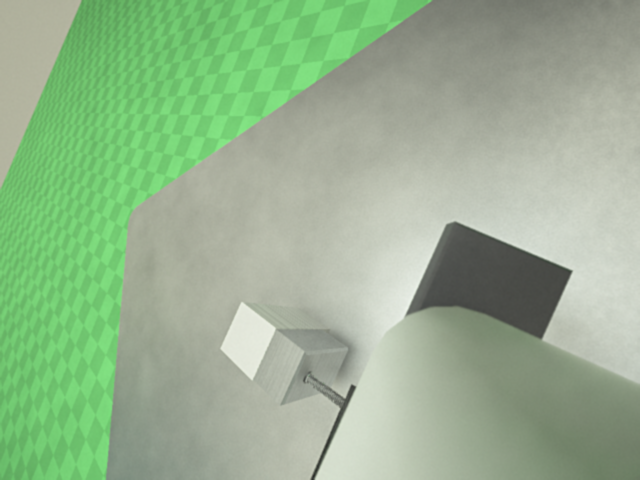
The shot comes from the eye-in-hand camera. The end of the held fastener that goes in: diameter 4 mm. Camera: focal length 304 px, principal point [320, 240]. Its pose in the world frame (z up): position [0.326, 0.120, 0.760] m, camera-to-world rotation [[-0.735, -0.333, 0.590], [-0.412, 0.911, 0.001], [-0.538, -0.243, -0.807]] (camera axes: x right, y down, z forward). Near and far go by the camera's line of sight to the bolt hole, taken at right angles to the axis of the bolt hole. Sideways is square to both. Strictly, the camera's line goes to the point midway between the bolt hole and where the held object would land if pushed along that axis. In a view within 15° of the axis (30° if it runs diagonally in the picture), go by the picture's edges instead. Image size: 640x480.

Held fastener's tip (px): [308, 377]
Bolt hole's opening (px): [307, 377]
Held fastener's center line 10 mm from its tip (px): [328, 392]
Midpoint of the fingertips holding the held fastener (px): [351, 402]
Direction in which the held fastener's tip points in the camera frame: [-0.78, -0.33, 0.52]

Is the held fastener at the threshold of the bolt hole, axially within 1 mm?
Yes
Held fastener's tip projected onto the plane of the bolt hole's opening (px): [308, 377]
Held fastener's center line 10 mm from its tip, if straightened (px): [327, 393]
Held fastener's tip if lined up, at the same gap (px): [308, 377]

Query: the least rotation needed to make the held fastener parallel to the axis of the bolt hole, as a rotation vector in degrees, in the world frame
[0, 5, -1]

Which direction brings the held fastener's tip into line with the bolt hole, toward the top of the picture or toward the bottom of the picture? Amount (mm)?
0 mm

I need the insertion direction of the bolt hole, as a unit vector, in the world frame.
[1.00, 0.00, 0.00]
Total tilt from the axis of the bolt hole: 4.7°
